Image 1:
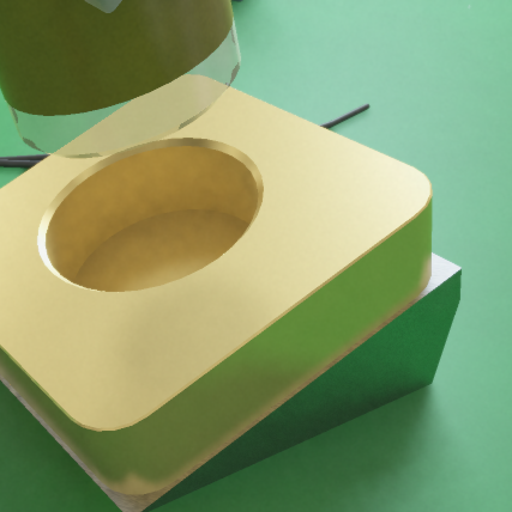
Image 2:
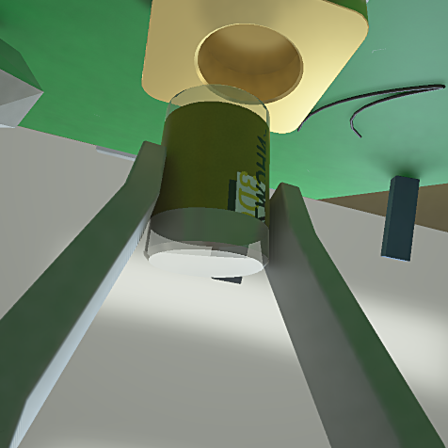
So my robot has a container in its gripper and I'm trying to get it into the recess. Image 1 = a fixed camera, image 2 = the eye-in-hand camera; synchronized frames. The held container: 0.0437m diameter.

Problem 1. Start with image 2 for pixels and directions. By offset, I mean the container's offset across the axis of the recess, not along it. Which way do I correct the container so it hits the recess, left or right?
right
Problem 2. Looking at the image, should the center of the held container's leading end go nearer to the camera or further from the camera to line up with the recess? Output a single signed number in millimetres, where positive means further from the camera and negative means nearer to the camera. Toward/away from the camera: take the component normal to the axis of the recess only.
4.2
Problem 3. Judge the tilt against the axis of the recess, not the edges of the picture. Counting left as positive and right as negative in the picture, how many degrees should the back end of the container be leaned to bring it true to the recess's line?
4°
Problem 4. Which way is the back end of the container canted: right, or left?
It's canted right.
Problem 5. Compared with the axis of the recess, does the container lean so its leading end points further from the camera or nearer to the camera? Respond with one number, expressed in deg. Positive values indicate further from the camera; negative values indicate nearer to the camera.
-3
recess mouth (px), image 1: (146, 209)
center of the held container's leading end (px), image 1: (127, 99)
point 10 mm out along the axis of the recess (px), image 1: (135, 173)
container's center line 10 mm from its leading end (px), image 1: (113, 48)
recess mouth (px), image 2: (248, 68)
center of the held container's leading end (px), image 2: (218, 114)
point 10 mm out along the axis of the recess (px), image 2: (246, 84)
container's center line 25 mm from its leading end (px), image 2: (214, 166)
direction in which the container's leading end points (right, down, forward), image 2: [0.04, -0.88, 0.47]
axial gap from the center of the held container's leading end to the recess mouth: 33.4 mm
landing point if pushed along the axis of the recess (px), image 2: (228, 59)
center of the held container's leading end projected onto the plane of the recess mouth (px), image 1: (166, 233)
